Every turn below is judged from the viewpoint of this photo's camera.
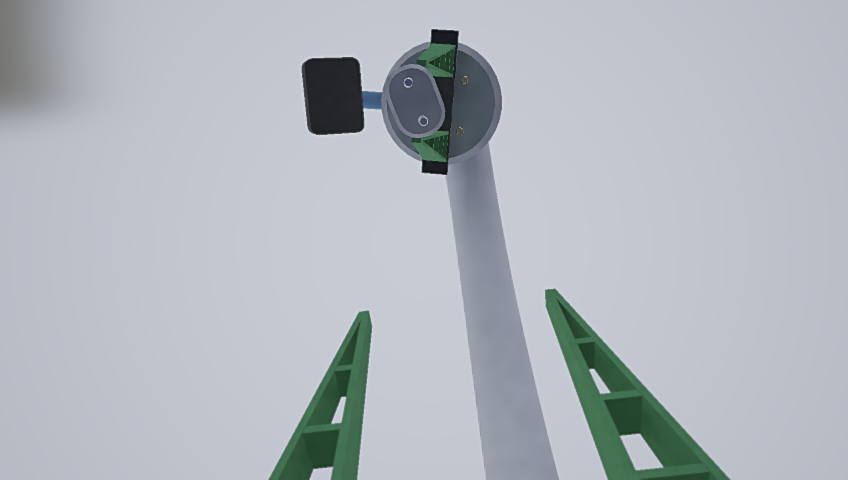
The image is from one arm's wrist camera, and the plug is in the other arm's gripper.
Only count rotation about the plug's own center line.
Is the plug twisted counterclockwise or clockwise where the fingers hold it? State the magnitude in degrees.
26 degrees counterclockwise
